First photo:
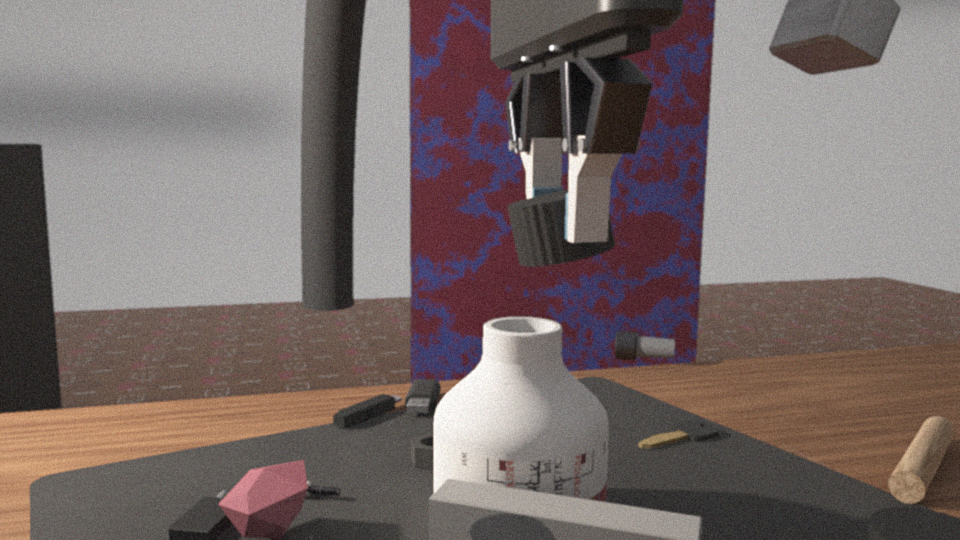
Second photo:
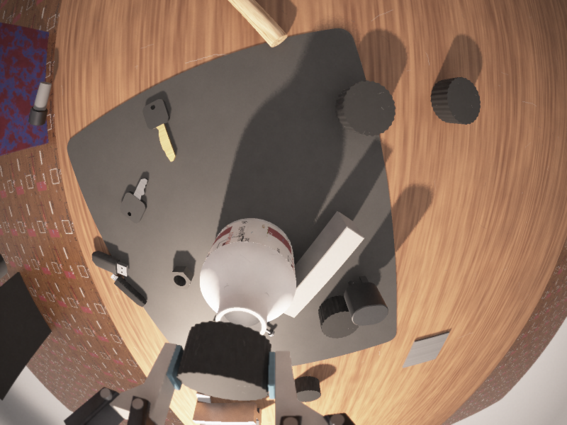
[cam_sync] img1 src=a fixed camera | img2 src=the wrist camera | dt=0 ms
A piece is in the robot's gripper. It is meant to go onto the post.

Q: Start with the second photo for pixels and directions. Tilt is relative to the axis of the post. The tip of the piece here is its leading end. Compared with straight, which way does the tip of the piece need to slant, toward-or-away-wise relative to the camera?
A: Away from the camera
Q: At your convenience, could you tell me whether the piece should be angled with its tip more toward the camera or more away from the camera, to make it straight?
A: Away
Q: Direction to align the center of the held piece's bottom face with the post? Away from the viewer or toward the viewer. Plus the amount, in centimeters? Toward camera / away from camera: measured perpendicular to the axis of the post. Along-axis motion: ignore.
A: 1.71 cm away
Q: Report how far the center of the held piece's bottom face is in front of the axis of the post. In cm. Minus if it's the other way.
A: 1.71
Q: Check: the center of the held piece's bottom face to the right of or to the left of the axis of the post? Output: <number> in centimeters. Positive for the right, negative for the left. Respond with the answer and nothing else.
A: -0.40
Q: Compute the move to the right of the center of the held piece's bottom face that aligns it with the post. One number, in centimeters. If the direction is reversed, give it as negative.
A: 0.40
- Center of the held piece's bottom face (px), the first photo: (567, 254)
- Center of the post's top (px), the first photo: (522, 325)
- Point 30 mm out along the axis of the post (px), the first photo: (524, 249)
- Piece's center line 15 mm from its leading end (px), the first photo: (559, 216)
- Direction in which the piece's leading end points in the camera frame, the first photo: [0.21, 0.97, 0.16]
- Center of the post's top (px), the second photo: (240, 325)
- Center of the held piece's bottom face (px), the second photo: (229, 342)
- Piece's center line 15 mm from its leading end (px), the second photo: (224, 372)
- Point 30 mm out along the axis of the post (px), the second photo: (234, 367)
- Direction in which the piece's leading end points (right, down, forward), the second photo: [0.03, -0.56, 0.83]
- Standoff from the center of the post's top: 2.76 cm
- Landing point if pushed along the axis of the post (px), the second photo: (237, 303)
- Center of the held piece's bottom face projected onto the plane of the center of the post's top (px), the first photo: (565, 323)
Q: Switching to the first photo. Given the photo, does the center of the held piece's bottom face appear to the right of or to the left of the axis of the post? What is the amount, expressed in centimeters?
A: 1.65 cm right
